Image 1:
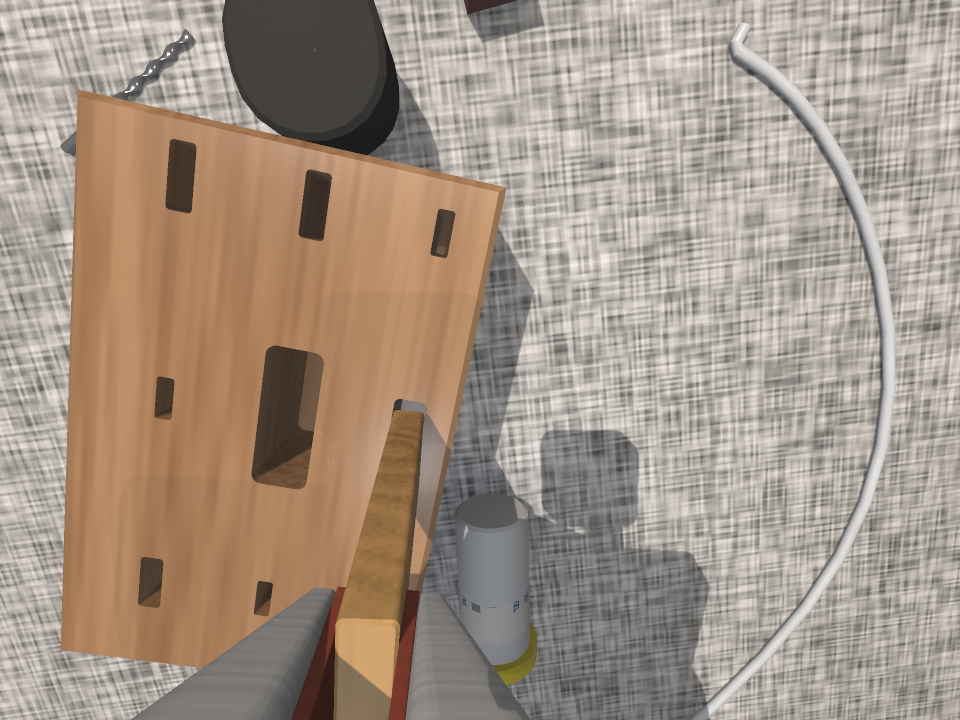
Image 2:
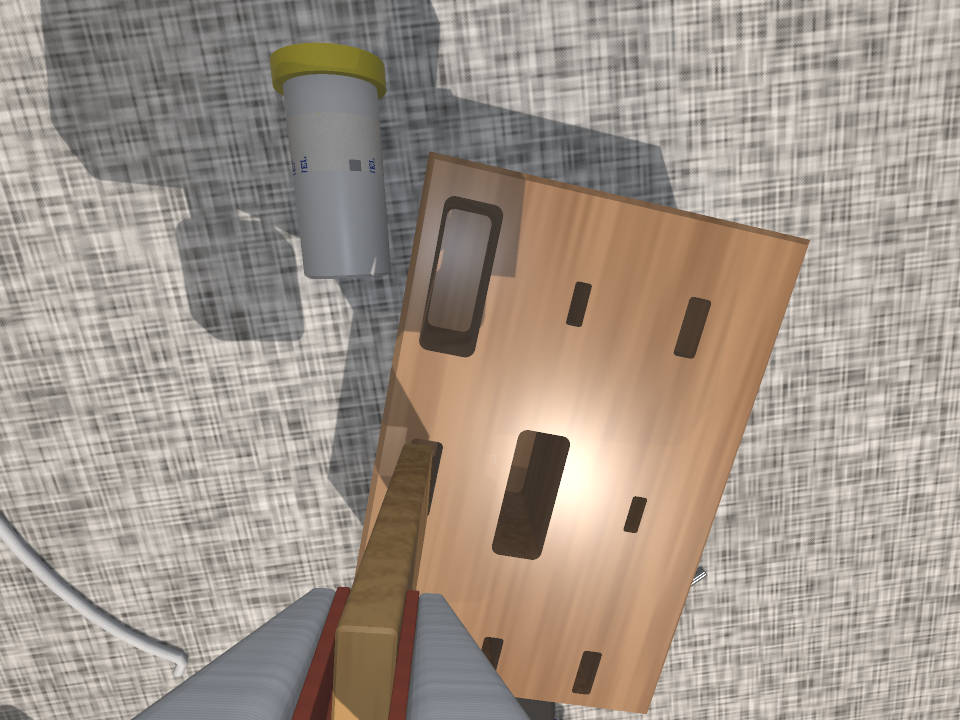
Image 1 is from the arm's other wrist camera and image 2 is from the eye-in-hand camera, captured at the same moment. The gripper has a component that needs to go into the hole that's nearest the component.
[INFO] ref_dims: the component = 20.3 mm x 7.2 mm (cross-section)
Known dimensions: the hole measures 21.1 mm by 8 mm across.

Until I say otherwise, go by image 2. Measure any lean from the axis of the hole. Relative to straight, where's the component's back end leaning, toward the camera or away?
It's leaning toward the camera.
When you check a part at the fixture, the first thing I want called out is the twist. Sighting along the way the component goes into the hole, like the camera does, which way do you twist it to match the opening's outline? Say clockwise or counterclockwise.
clockwise
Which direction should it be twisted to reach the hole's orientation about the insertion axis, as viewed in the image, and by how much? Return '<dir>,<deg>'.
clockwise,7
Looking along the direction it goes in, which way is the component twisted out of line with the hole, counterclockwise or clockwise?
It's twisted 7° counterclockwise out of line.
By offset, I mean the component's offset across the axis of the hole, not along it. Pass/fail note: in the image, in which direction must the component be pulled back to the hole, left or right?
Right
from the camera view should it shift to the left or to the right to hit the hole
to the right
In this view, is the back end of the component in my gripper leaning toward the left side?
Yes
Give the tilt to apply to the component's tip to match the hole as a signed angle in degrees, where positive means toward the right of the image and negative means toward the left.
-2°
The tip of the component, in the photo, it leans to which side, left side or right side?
right
